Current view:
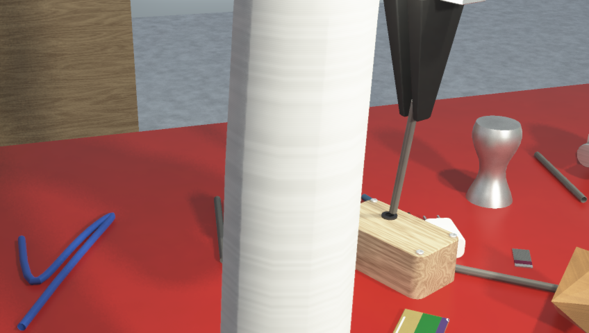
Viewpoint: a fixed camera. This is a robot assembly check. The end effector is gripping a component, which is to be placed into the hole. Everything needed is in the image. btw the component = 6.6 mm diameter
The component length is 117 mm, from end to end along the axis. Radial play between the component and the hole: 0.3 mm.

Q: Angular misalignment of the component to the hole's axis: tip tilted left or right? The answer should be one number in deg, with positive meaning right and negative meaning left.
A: -5.2
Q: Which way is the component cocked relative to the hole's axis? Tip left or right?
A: left
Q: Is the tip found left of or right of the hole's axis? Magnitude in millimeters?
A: right, 2.7 mm
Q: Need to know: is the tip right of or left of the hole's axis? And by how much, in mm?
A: right, 2.7 mm
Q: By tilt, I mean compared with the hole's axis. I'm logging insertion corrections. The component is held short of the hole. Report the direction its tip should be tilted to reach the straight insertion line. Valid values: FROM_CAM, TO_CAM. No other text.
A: TO_CAM
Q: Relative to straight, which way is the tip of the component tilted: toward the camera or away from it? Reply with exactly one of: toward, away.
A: away
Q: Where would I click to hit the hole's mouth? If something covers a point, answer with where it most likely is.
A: x=389, y=214
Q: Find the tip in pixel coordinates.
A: x=393, y=211
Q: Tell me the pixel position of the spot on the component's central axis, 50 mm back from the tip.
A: x=402, y=167
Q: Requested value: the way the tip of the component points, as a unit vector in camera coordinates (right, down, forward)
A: [-0.05, 0.71, 0.70]
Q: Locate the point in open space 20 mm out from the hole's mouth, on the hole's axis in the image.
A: x=391, y=192
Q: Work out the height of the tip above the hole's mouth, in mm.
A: 3.6 mm
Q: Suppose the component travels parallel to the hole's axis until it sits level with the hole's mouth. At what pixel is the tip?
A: x=392, y=215
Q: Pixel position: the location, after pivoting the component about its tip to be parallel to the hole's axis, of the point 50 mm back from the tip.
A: x=397, y=154
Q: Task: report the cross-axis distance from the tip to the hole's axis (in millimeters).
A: 2.7 mm
